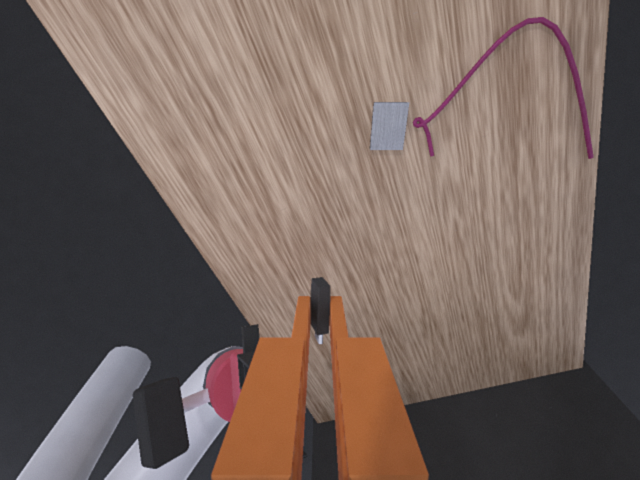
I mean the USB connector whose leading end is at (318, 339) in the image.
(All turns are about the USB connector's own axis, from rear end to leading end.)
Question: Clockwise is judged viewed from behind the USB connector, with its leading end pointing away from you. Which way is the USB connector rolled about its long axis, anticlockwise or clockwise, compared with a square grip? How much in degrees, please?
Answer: Anticlockwise, 20°
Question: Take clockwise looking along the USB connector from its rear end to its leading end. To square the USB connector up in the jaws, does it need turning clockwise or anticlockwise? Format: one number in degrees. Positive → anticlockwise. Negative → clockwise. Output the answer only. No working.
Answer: -20
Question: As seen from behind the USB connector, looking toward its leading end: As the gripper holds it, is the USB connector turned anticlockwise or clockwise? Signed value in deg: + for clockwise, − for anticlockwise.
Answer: -20
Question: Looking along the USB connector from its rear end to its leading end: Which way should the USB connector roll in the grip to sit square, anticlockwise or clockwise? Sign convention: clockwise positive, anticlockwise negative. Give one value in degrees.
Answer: +20
